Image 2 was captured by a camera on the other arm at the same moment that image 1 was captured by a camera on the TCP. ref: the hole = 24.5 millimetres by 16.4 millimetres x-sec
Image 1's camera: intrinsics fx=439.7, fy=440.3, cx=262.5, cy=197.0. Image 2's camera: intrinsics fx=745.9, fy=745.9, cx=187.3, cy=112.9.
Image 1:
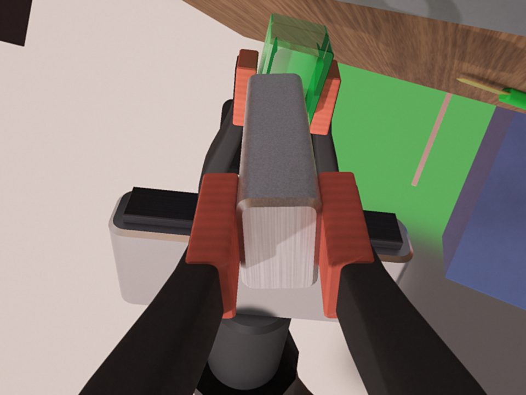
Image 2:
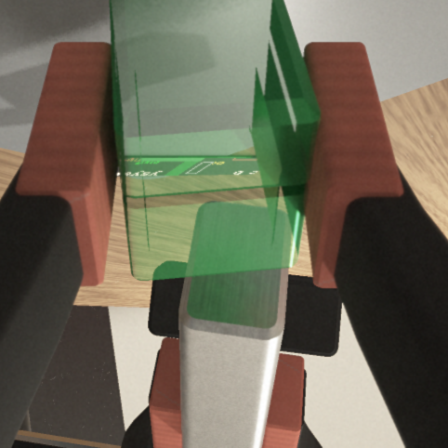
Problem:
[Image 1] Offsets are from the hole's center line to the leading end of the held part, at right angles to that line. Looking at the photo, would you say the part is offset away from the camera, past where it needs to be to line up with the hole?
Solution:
No
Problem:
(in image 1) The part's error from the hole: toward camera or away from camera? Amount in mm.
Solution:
Toward camera, 1.4 mm.
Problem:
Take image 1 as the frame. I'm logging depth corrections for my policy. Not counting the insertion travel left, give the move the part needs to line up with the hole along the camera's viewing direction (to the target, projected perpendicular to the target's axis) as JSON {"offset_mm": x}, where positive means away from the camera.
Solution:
{"offset_mm": 1.4}
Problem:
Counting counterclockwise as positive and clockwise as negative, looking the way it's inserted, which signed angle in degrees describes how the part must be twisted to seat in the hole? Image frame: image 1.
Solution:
-14.8°
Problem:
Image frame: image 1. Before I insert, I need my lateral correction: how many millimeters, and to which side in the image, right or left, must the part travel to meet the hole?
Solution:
5.4 mm, right
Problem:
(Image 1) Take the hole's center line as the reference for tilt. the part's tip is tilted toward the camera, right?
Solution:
no
